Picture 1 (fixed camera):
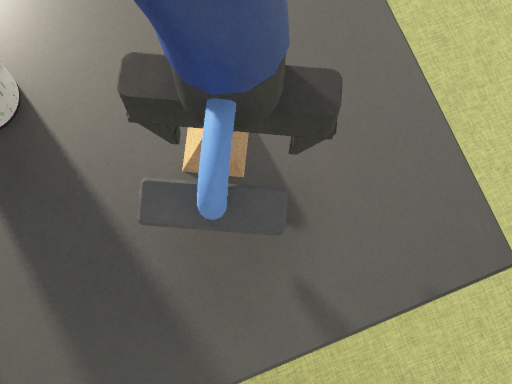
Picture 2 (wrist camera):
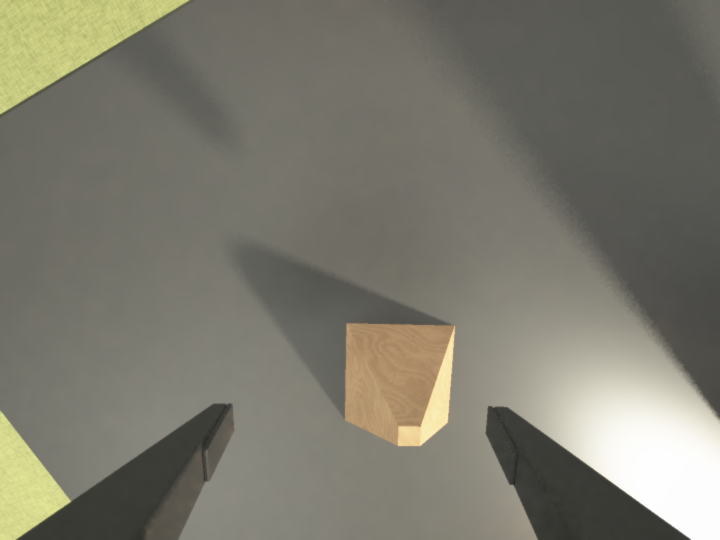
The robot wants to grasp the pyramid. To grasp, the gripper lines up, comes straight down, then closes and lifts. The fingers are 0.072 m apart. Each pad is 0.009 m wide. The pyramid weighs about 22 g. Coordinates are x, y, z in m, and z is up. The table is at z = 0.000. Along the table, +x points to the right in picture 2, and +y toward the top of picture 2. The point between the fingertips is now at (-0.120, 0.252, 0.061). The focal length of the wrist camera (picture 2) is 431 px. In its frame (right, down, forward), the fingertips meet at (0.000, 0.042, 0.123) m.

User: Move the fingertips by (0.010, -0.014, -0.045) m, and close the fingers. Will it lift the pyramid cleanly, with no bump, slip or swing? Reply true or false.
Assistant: true

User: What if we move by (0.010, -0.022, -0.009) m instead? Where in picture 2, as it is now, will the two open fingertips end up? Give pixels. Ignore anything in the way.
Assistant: (277, 462) and (504, 465)

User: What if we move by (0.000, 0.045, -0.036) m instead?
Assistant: (255, 240) and (465, 242)
